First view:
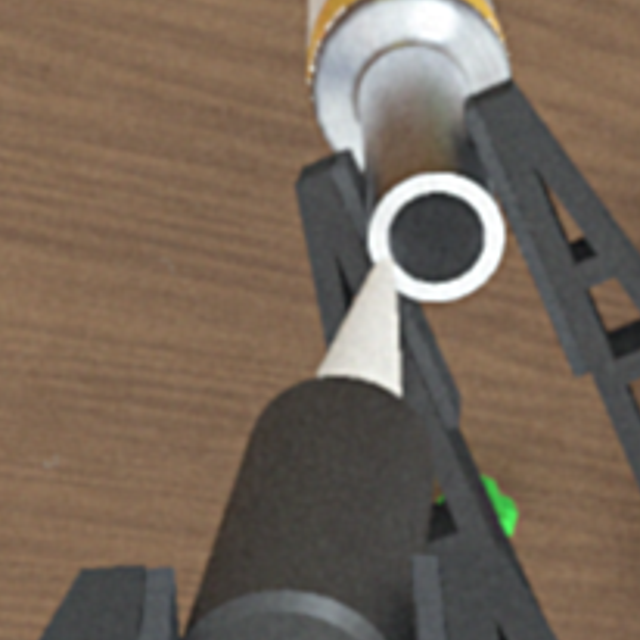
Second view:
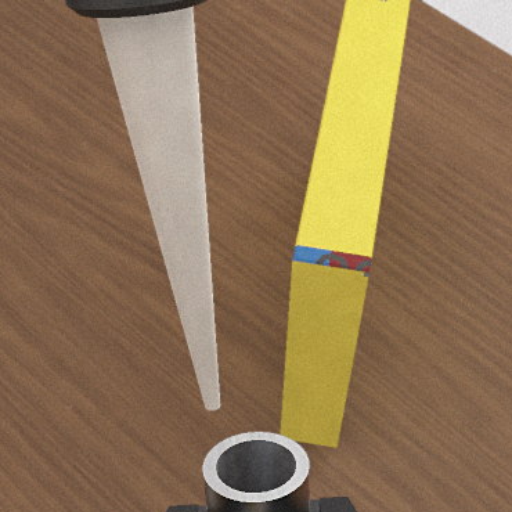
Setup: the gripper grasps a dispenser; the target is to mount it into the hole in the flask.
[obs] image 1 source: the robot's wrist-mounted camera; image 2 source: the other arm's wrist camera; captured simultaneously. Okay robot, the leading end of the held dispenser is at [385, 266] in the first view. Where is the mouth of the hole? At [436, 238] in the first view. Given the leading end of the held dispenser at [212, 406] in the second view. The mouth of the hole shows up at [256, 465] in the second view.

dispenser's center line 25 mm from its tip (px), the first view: [366, 347]
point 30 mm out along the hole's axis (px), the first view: [454, 343]
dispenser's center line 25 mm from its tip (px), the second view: [183, 237]
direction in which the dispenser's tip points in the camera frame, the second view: [0.08, 0.84, 0.53]
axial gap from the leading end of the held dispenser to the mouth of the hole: 8.9 mm
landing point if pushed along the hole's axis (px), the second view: [217, 455]
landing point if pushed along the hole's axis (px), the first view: [382, 238]
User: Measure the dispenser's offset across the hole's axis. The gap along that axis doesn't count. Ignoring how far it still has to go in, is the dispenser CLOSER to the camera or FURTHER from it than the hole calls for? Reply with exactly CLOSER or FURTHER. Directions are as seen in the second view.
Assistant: FURTHER
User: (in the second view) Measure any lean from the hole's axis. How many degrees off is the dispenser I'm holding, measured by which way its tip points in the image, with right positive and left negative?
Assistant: 4°
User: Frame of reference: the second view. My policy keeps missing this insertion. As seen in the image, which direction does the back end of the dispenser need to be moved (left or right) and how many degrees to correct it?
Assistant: Right, 4 degrees
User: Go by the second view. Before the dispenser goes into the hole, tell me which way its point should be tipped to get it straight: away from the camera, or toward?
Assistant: Away
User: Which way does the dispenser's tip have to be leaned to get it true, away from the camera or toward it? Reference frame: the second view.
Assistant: Away
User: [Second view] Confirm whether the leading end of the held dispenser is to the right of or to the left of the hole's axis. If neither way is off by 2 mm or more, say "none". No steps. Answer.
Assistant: left
